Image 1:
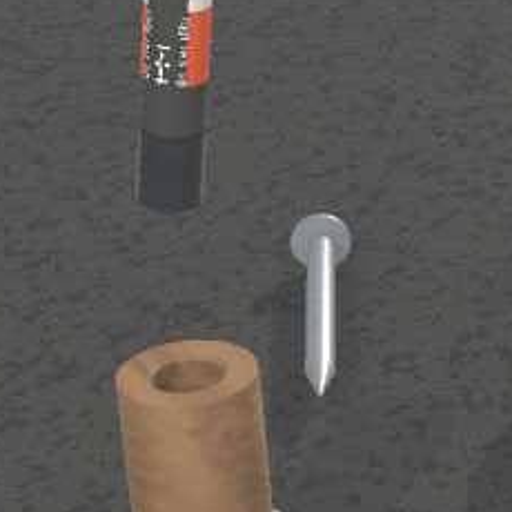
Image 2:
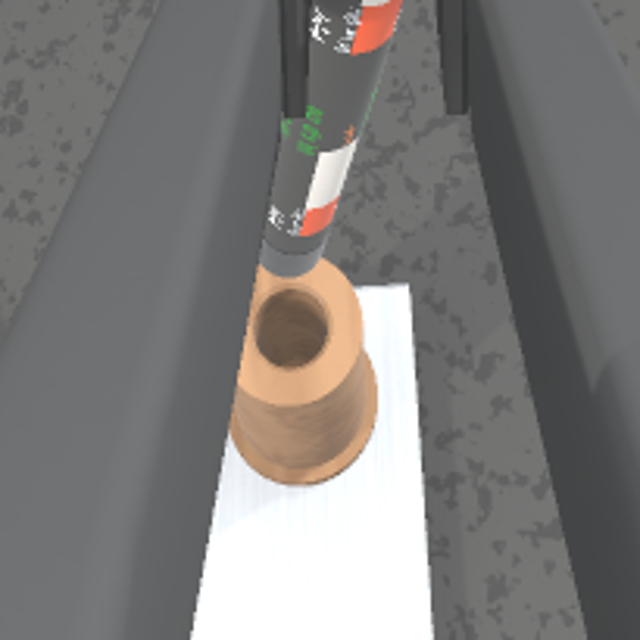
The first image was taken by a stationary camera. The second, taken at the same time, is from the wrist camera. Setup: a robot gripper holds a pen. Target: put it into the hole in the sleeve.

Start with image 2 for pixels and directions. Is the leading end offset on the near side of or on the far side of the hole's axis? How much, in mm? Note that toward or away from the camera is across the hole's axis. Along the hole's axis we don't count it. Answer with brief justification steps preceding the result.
Image 2: leading end at (288, 241), hole at (290, 326)
Image 1: leading end at (168, 204), hole at (187, 372)
Let g be the gap along the axis, d the offset away from image 2's camera, and s the offset to the right in image 2
s ≈ 1.5 mm
In image 2 it looks 11.1 mm out along the axis: 0.29 g + 0.96 d - 0.01 s = 11.1
In image 1 it looks 27.0 mm out along the axis: 0.88 g + 0.42 d + 0.21 s = 27.0
Solving: g = 29.0 mm, d = 2.8 mm
Final answer: Far side, 2.8 mm
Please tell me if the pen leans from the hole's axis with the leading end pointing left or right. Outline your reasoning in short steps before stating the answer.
Leading end at (288, 241)
50 mm back along its center line: (317, 129)
If it were straight, that would be at (268, 98)
The difference has a component of 44.2 px right
At about 8.18 px/mm, that's 44.2 / 8.18 = 5.4 mm
Its back end leans asin(5.4 / 50) = 6° that way, so its leading end points left
Final answer: Left
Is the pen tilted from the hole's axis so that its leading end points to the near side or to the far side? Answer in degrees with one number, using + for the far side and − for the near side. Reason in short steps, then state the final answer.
Leading end at (288, 241)
50 mm back along its center line: (317, 129)
If it were straight, that would be at (268, 98)
The difference has a component of 37.5 px to the near side
At about 7.88 px/mm, that's 37.5 / 7.88 = 4.8 mm
Its back end leans asin(4.8 / 50) = 6° that way, so its leading end points to the far side
Final answer: 6
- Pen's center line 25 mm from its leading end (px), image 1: (175, 60)
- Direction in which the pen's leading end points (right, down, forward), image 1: [-0.13, 0.89, 0.43]
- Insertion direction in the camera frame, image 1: [0.02, 0.90, 0.43]
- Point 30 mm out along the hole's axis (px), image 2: (280, 260)
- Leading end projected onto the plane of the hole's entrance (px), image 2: (297, 306)
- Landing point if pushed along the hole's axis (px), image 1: (186, 363)
